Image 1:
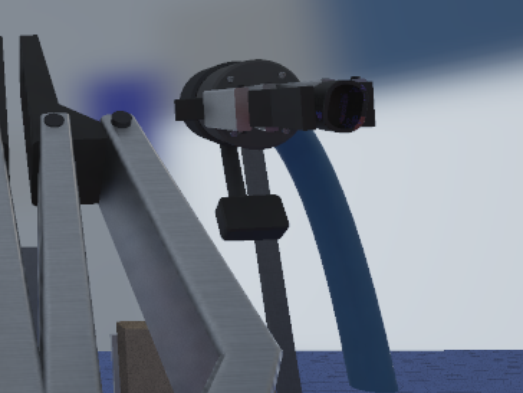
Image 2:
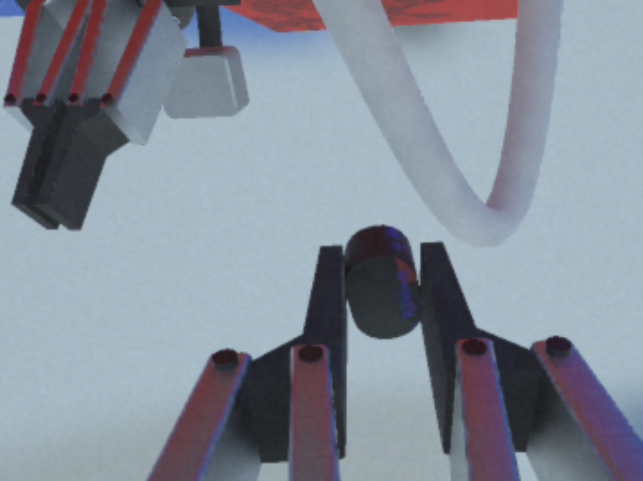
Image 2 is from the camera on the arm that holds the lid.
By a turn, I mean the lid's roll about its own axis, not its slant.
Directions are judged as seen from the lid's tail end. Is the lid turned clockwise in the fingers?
no
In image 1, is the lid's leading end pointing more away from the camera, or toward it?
toward
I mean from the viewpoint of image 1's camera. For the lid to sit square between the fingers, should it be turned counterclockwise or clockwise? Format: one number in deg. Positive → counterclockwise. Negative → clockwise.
12
